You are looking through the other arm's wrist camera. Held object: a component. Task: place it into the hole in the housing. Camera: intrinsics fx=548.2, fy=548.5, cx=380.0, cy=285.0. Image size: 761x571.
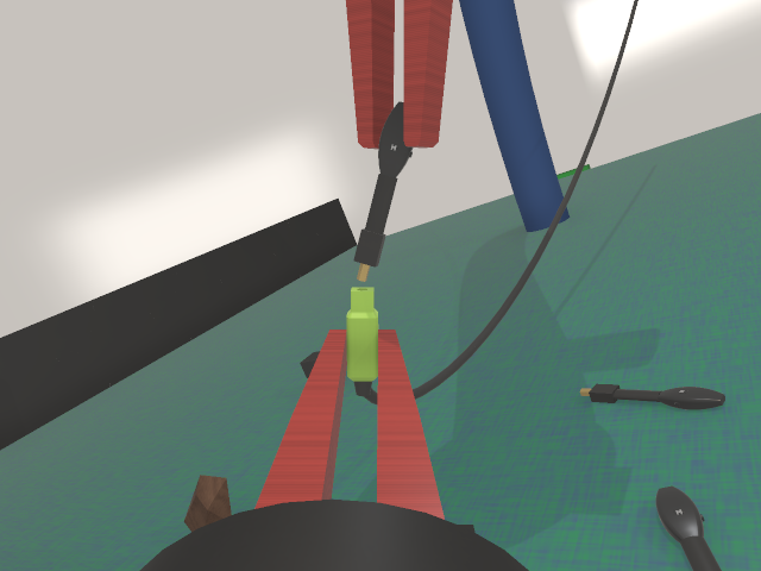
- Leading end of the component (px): (361, 280)
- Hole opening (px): (362, 289)
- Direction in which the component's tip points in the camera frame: [-0.25, 0.95, 0.20]
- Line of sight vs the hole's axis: 79.1°
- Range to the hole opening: 18.6 cm
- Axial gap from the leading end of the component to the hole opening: 3.3 mm
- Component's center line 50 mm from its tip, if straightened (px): (360, 125)
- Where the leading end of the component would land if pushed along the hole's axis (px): (361, 290)

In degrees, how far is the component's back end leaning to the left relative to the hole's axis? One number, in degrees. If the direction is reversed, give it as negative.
-14.4

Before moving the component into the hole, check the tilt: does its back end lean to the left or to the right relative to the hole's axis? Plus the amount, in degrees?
Right, 14.4°

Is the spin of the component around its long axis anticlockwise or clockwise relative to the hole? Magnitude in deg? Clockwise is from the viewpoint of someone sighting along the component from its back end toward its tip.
Hard to tell from this view: somewhere between 45.0° clockwise and 9.0° anticlockwise. I'd look again from closer, or from another side.
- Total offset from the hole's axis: 1.0 mm
